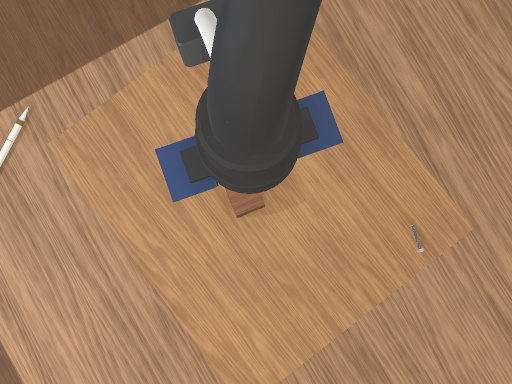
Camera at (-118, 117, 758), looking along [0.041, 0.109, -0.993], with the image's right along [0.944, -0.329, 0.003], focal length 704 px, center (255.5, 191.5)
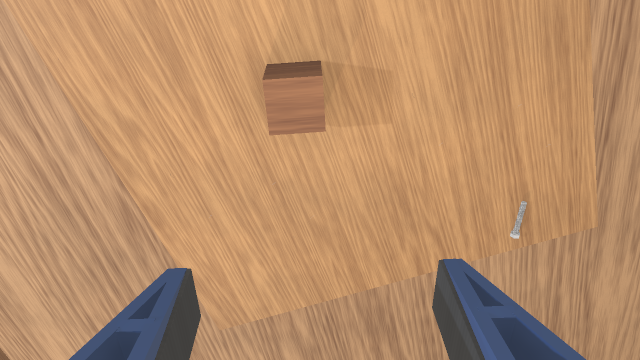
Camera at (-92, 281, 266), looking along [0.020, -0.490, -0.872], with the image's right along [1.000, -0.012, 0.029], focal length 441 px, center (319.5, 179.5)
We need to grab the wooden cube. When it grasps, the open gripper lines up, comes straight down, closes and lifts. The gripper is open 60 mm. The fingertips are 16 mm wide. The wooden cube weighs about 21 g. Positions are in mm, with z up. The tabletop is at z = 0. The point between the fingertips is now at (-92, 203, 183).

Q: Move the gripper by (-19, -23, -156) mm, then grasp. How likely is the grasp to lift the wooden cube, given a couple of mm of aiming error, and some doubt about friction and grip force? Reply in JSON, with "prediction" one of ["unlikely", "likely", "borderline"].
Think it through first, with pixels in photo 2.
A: Open fingertips: (227, 133) and (329, 130)
Their height above the table: 27 mm
Way in: clear.
The fingers overlap it by 5 mm from their tips.
Width at the pads: 32 mm
Once gripped, the pads press on it head-on.
Weight: about 21 g
Center of mass: (295, 97), 14 mm horizontally from the middle of where it's gripped
The pads can hold that.
Answer: {"prediction": "likely"}

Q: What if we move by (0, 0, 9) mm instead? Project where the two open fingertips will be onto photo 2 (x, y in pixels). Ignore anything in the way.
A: (188, 320) and (444, 310)

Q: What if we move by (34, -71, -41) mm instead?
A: (325, 349) and (470, 344)
